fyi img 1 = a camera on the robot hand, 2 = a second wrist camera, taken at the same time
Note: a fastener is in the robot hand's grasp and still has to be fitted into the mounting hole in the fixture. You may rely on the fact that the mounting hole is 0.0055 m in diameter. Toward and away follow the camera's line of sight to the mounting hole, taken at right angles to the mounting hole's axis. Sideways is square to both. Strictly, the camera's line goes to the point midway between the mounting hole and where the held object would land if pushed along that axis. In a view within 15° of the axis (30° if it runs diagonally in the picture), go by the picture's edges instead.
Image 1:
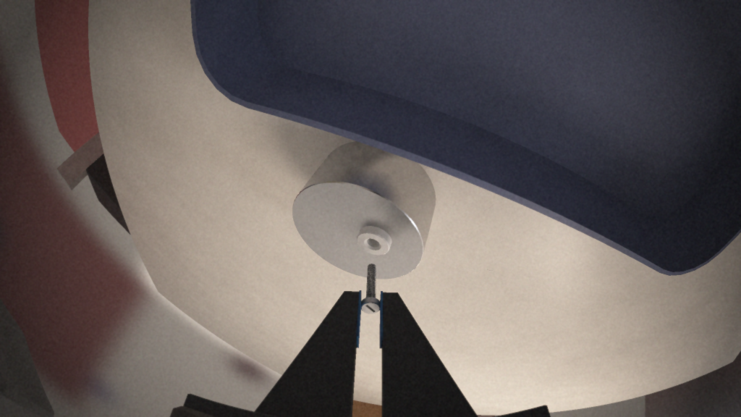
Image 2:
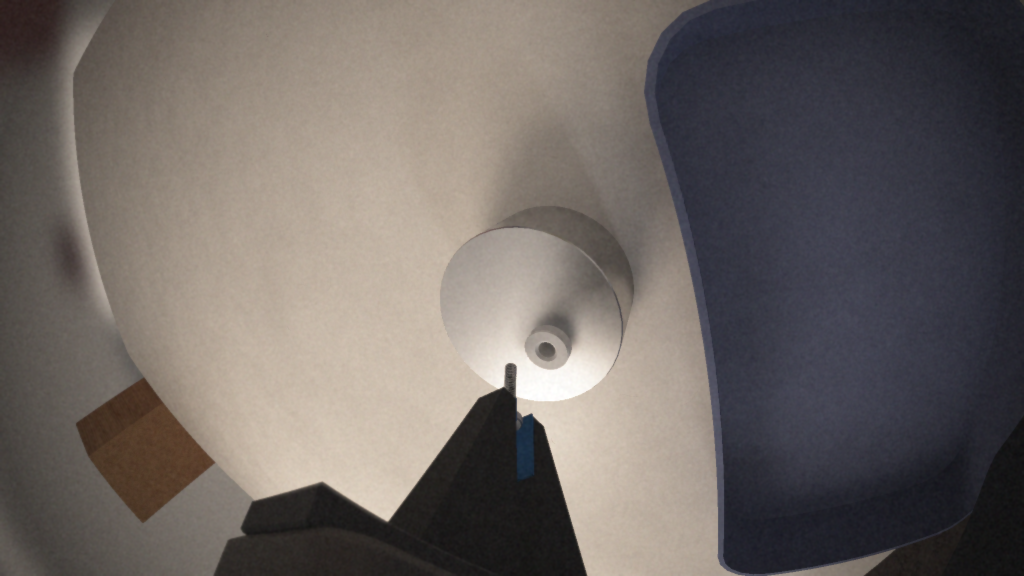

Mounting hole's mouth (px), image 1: (372, 244)
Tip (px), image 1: (371, 266)
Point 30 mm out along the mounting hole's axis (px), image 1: (345, 306)
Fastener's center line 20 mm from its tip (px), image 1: (370, 300)
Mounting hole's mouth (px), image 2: (546, 351)
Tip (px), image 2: (510, 366)
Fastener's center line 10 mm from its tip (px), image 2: (509, 389)
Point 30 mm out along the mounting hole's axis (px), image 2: (508, 412)
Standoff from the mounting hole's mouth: 2.2 mm
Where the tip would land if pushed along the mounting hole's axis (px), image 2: (513, 363)
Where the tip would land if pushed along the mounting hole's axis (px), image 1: (373, 262)
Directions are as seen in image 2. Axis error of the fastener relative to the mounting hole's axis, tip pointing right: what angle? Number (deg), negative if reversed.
-22
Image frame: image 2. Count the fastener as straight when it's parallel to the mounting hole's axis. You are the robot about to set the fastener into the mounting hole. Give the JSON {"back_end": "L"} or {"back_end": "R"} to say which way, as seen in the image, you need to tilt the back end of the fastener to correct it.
{"back_end": "L"}
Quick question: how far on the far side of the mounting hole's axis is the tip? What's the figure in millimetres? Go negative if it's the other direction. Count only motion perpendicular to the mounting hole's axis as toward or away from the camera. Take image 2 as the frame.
11.3
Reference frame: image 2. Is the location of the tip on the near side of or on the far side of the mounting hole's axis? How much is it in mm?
Far side, 11.3 mm
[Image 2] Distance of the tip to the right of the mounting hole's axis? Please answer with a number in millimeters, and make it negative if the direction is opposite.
-6.6
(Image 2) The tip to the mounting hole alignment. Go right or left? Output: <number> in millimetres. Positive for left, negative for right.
-6.6
